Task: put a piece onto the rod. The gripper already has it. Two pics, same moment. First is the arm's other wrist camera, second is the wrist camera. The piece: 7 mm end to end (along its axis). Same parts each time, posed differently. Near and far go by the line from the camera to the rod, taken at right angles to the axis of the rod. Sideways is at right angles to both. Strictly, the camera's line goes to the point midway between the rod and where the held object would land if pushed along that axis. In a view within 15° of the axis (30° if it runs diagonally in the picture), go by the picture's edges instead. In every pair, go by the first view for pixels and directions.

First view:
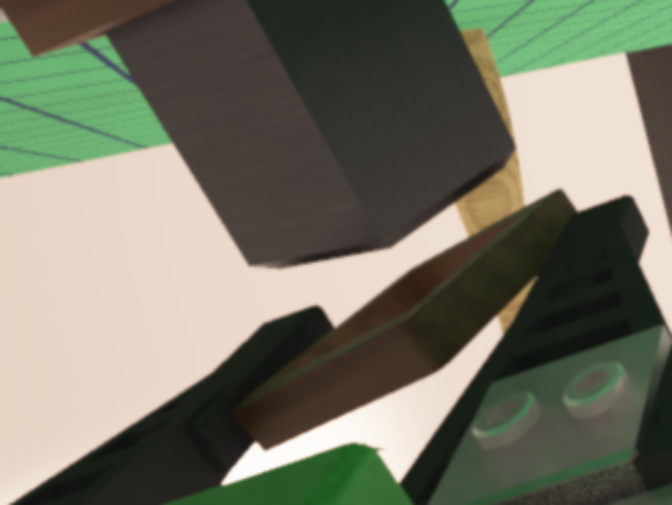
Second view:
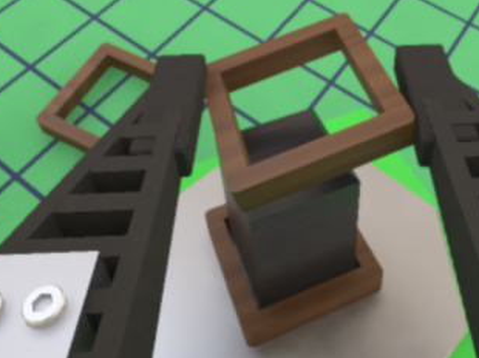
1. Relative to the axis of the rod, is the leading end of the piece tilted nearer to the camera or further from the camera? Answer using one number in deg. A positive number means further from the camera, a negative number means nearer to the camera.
9.8
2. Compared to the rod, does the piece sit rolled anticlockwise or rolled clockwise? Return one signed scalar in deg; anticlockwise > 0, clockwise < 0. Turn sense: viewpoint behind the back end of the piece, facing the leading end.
-6.3
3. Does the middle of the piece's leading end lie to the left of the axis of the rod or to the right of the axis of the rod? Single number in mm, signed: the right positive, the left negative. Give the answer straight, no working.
-3
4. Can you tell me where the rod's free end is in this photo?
(396, 216)

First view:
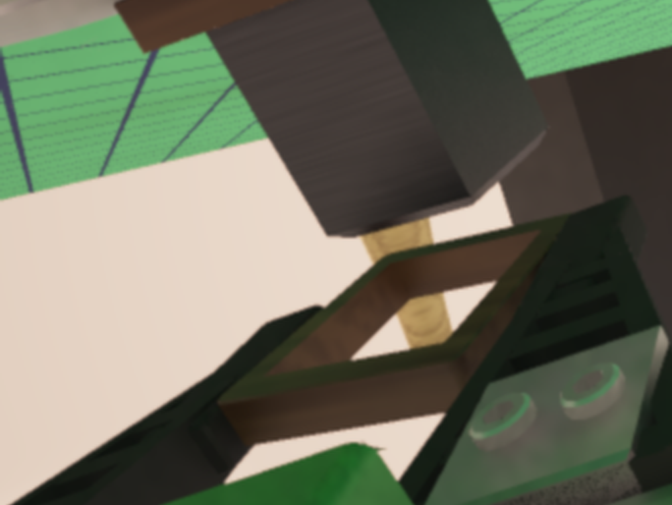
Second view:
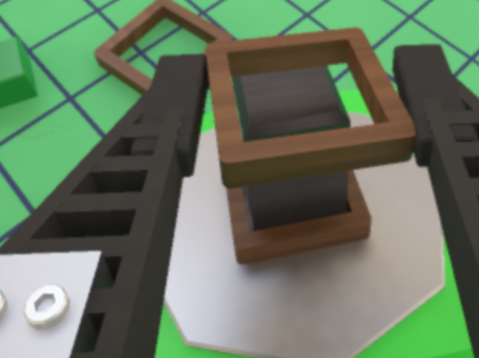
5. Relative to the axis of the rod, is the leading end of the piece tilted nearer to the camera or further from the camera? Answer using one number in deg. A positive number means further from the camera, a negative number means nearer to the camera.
-1.3
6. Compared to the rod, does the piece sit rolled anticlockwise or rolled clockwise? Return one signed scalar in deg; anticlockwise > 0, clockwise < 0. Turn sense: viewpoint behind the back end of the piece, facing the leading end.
-0.3
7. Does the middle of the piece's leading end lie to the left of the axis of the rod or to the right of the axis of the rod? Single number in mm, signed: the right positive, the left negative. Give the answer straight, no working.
-11
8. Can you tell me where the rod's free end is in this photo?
(450, 189)

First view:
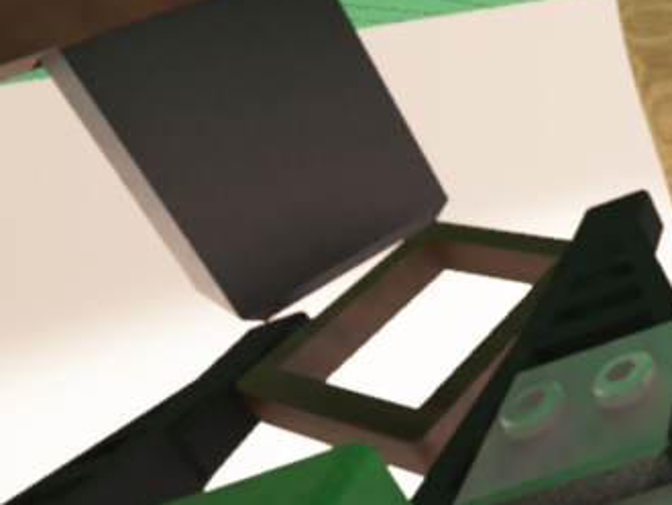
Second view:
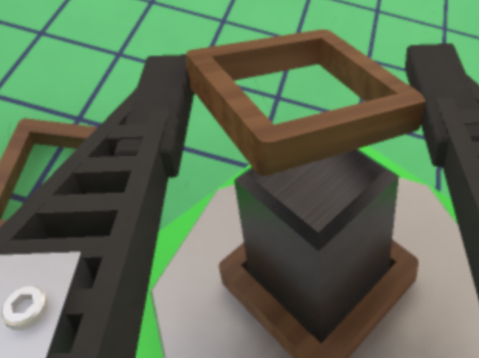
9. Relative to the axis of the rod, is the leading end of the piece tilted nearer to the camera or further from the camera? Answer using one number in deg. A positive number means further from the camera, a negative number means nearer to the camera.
-13.3
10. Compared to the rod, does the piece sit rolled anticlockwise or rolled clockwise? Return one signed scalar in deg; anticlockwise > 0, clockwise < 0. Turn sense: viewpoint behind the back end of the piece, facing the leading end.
-14.6
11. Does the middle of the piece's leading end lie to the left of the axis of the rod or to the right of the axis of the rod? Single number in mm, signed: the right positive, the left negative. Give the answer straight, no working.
6
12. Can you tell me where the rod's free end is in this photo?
(330, 259)
